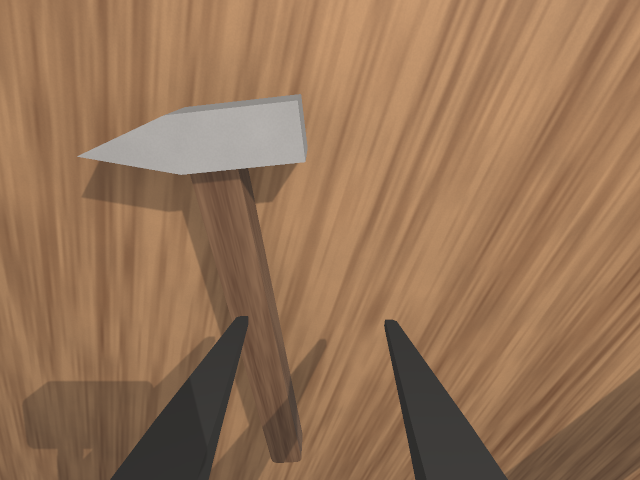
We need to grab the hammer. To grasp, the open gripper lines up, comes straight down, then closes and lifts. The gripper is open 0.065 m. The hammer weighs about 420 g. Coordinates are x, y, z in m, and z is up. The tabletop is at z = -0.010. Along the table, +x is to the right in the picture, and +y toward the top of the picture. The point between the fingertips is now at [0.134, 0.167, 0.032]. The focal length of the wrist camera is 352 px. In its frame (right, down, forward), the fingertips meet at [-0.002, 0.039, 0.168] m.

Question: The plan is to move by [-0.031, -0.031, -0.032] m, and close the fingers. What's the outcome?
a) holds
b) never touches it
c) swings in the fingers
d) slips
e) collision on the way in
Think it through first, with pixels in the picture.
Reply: Open fingertips: [211, 323] and [319, 325]
Their height above the table: 0.010 m
Way in: clear.
The fingers overlap it by 0.009 m from their tips.
Width at the pads: 0.023 m
Once gripped, the pads press on it about 10° from head-on.
Weight: about 420 g
Center of mass: [225, 172], 0.095 m horizontally from the middle of where it's gripped
That's more twist than the pads can resist.
Answer: c
